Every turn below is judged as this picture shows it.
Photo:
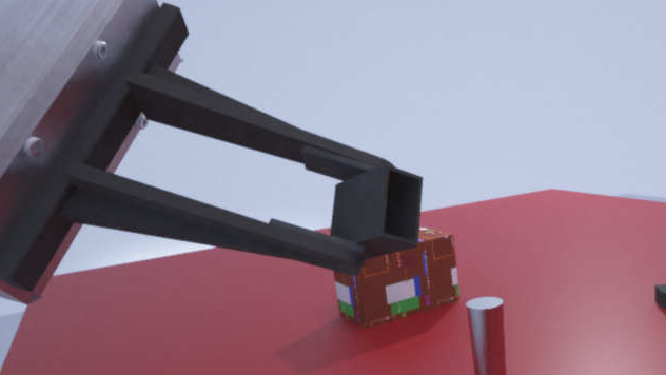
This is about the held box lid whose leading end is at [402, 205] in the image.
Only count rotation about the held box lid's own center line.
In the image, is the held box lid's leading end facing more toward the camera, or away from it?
Toward

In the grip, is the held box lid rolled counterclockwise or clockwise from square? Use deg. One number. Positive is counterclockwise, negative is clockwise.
16

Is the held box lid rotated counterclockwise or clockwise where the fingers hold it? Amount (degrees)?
16 degrees counterclockwise
